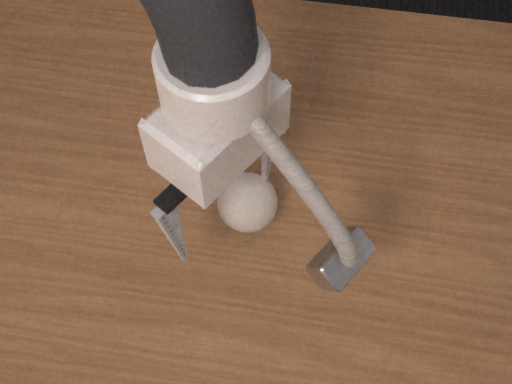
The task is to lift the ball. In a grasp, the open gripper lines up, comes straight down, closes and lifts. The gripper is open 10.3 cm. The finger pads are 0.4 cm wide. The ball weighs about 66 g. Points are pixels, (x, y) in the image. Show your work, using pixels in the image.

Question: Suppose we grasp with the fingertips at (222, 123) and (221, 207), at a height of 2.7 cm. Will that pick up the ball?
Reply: Way in: a finger hits the ball at (222, 198).
Answer: No.
